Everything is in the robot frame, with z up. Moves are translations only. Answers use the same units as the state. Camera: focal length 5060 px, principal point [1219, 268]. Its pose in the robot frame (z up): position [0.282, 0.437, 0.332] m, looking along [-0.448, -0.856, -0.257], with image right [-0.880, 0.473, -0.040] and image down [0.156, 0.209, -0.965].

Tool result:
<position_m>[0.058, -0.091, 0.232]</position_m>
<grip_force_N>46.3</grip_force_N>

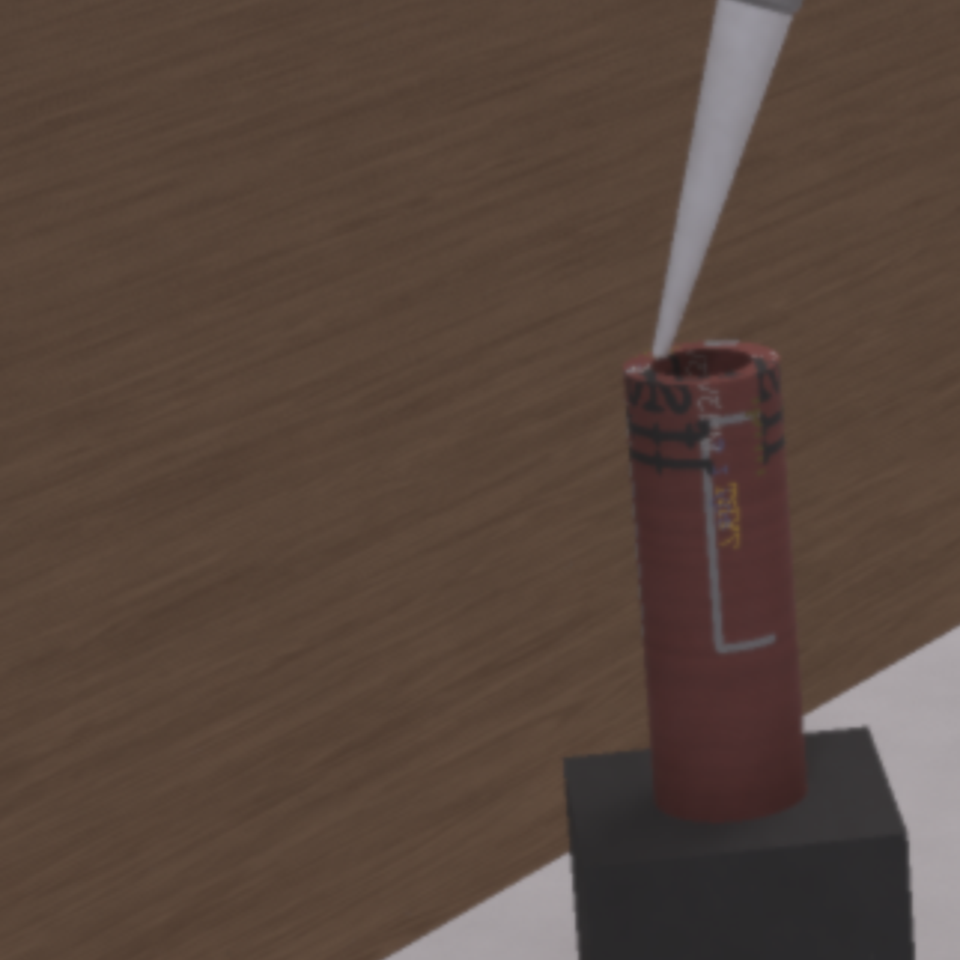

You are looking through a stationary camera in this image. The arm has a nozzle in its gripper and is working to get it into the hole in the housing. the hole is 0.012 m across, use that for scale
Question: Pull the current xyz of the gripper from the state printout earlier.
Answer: [0.058, -0.091, 0.232]
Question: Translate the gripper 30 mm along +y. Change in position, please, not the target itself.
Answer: [0.000, 0.030, 0.000]
